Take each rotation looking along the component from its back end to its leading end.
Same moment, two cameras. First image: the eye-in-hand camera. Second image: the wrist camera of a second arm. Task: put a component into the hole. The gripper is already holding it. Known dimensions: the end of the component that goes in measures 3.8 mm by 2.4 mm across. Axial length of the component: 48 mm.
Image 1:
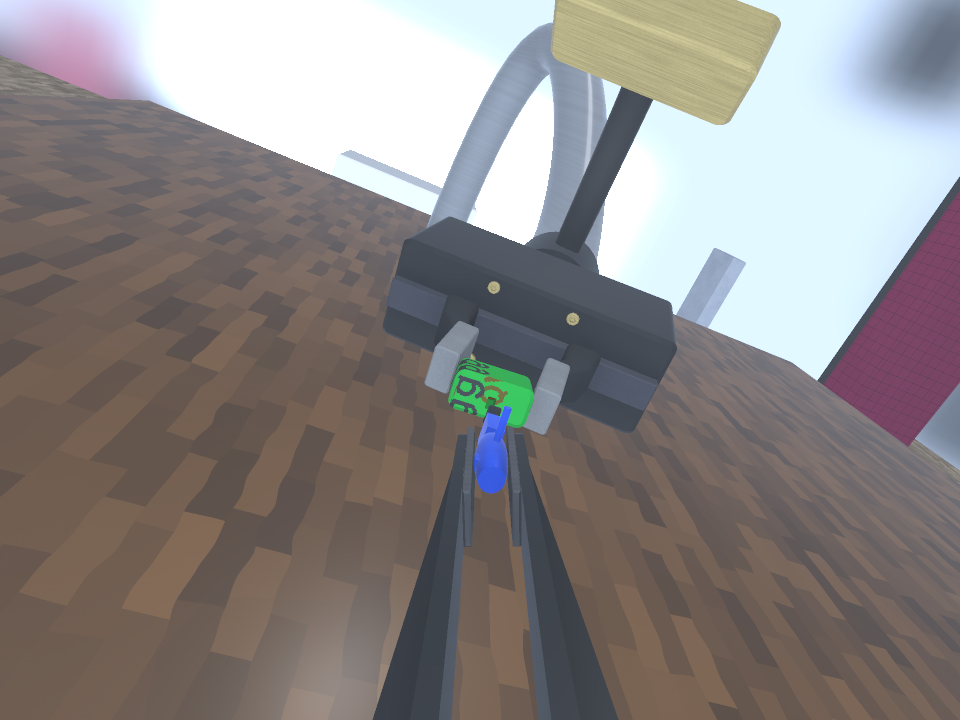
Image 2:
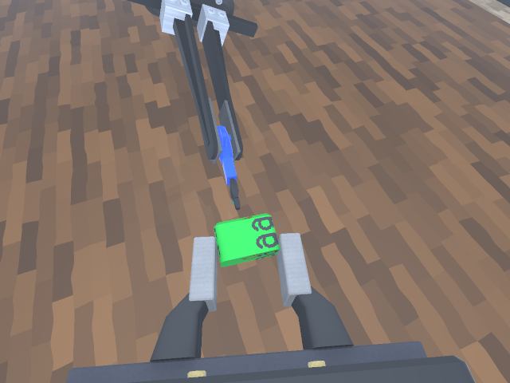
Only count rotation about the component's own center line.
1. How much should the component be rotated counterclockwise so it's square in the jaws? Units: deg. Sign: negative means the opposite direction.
19
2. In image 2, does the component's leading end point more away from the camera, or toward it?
Toward
